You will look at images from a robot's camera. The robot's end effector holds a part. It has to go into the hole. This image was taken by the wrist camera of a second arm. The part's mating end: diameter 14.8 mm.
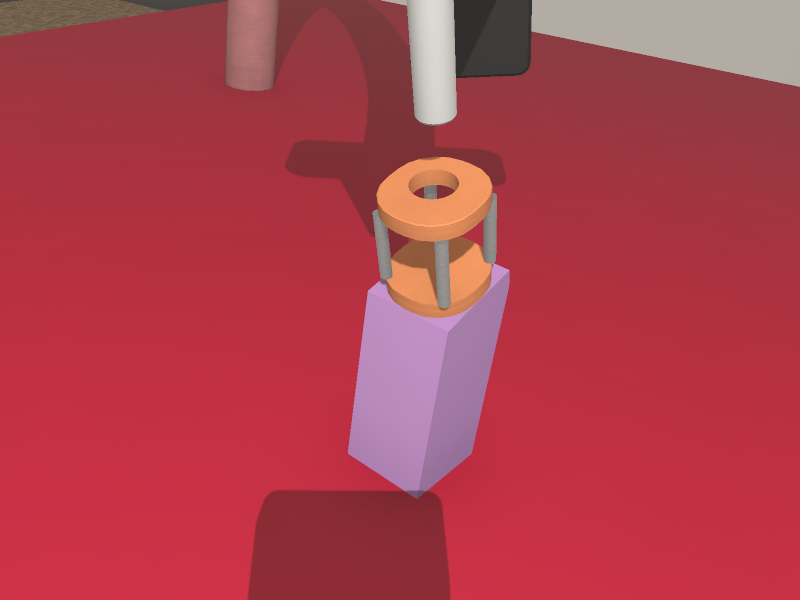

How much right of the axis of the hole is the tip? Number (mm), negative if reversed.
2.0

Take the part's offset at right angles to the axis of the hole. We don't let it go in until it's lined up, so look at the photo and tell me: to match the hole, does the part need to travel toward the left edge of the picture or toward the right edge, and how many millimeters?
Toward the left edge, 2.0 mm

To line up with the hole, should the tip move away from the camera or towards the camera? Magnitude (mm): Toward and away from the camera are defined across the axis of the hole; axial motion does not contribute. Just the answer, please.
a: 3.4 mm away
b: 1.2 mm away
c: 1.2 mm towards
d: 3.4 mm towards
d
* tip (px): (435, 115)
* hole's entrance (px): (433, 184)
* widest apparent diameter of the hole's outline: 51 px
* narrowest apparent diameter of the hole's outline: 30 px
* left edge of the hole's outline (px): (408, 185)
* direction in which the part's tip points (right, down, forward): [0.08, 0.73, 0.68]
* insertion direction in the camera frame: [0.08, 0.72, 0.69]
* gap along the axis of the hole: 26.5 mm
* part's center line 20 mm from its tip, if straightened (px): (433, 62)
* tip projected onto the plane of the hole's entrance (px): (438, 178)
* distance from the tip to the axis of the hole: 4.0 mm
